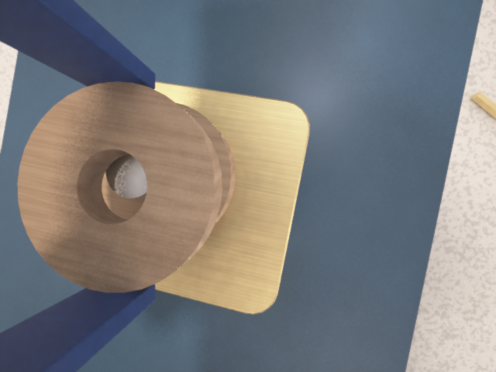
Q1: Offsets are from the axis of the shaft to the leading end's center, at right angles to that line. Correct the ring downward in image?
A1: No
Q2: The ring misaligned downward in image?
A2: Yes
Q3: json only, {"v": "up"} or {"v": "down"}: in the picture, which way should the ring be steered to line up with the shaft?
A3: {"v": "up"}
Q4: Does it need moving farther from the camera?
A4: Yes.
